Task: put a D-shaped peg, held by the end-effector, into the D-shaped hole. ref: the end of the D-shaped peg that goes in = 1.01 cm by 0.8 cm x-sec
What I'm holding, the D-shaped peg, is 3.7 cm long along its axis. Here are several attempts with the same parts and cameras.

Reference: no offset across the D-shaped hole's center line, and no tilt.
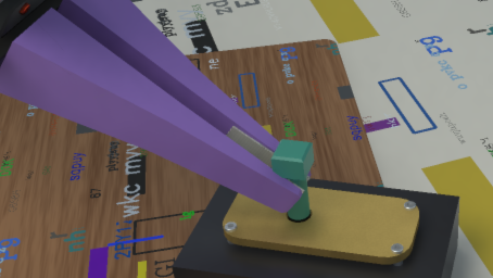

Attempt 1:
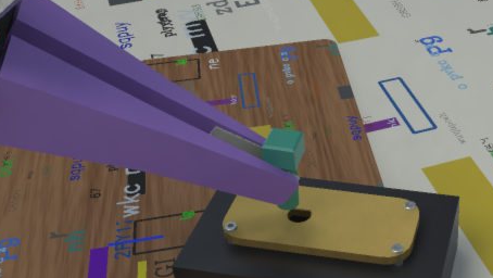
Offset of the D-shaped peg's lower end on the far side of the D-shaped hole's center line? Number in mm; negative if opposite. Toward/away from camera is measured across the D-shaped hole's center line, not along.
-1
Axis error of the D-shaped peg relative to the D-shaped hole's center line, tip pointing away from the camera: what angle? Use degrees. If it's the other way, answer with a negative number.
1
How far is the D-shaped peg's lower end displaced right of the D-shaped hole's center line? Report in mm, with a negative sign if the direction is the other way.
-4
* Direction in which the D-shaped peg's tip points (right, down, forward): [-0.04, 0.78, 0.62]
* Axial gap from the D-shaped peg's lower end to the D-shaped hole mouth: 8 mm

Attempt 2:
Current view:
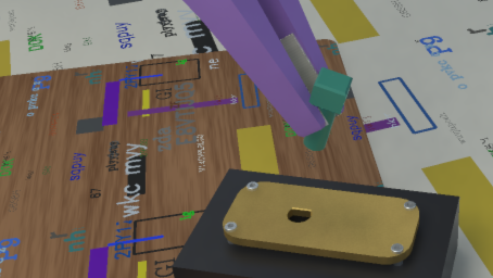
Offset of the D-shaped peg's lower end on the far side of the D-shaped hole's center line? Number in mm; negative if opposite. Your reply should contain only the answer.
12
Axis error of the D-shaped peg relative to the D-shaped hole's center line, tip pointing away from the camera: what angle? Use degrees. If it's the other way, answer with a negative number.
6
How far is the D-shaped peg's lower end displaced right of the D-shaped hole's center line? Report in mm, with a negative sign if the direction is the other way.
10
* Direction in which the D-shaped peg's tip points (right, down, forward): [-0.31, 0.72, 0.61]
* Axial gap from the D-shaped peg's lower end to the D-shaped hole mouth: 29 mm

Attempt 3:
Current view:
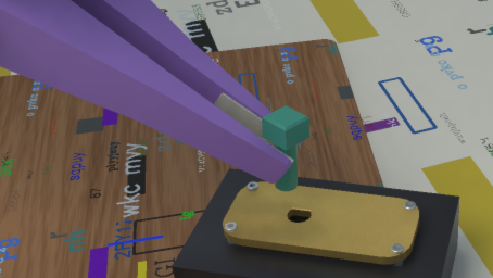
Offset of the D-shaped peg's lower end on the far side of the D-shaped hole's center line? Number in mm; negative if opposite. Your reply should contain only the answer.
4
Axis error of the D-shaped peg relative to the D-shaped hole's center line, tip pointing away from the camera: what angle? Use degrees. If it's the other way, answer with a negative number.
-2
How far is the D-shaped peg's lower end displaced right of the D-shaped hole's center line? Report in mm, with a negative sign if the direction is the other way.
-4
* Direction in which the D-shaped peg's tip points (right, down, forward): [-0.09, 0.81, 0.57]
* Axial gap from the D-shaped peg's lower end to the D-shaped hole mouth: 14 mm

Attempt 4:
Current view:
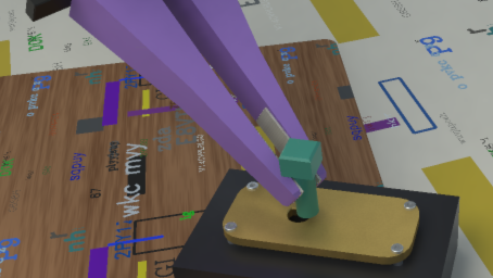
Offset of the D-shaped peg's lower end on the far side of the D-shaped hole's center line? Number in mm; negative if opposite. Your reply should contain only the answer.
-2
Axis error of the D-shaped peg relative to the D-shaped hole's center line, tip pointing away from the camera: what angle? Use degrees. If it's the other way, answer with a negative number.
2
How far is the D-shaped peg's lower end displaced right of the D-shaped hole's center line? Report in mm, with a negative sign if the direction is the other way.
4
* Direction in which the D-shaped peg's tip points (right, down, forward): [0.01, 0.77, 0.64]
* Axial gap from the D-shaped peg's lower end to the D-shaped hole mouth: 2 mm

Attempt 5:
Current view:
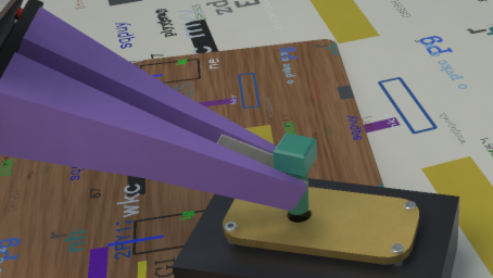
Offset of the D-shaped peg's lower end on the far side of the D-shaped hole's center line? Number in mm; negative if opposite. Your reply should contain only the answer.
0
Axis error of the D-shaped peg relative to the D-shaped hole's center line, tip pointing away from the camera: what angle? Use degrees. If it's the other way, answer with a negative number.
1
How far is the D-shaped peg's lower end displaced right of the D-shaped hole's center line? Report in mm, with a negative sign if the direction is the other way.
0
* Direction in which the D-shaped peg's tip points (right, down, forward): [-0.06, 0.78, 0.62]
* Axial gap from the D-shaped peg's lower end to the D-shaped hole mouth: 3 mm

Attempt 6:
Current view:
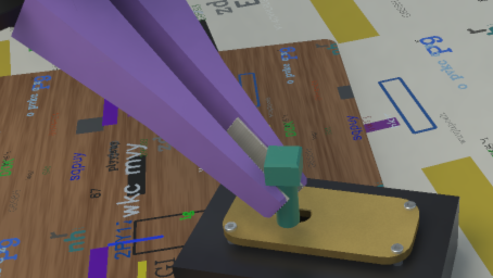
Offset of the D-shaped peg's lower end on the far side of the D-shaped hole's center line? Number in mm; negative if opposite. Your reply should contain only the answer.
-12
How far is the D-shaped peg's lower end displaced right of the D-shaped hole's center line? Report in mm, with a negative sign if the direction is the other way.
-5
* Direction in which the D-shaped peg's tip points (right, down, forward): [-0.04, 0.79, 0.61]
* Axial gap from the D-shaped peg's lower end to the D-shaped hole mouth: 7 mm

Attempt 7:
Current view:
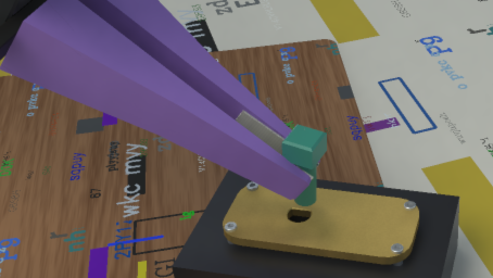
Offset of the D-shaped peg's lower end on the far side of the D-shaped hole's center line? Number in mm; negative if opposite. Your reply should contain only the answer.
2
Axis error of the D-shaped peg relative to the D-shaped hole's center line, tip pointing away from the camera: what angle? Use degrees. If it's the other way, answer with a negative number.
3
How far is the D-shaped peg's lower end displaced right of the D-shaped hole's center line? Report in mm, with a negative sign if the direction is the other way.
4
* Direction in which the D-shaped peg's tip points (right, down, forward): [-0.08, 0.76, 0.64]
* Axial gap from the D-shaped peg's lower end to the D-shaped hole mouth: 6 mm
